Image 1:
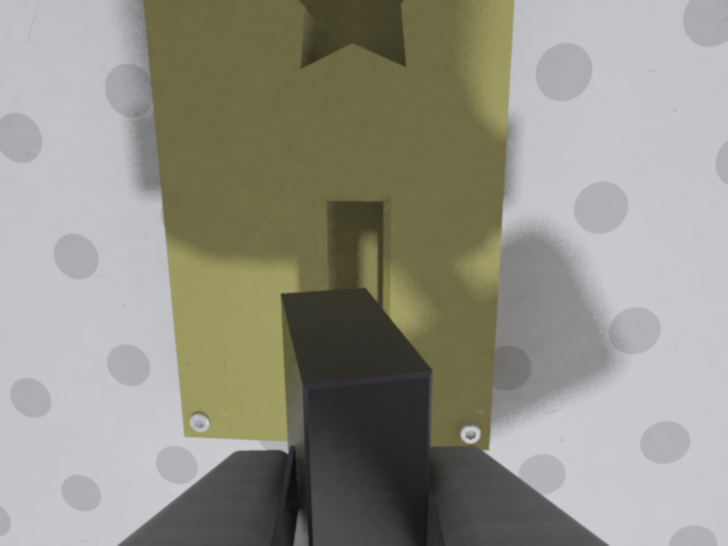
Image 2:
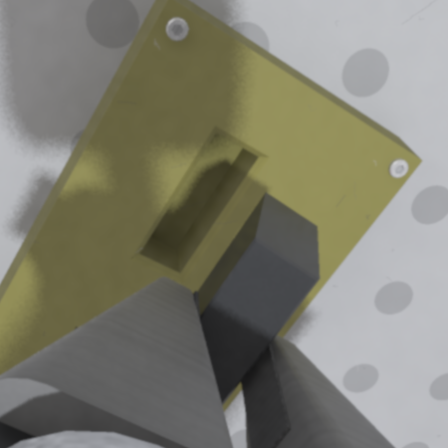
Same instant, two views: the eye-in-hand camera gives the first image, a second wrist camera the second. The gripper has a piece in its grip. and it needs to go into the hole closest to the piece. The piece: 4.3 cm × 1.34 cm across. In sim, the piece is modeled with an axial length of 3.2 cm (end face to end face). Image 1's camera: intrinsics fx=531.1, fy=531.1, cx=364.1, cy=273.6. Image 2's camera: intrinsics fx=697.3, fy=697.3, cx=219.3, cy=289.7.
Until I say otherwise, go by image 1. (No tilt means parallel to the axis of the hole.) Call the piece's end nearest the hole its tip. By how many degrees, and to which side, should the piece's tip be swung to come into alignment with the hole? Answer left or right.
17 degrees, right
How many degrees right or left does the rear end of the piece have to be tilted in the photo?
17° left.
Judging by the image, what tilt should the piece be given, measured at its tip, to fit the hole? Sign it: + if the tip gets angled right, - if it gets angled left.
17°
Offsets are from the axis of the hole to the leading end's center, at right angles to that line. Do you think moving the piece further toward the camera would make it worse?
No
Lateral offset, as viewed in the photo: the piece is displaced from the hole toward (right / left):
Right
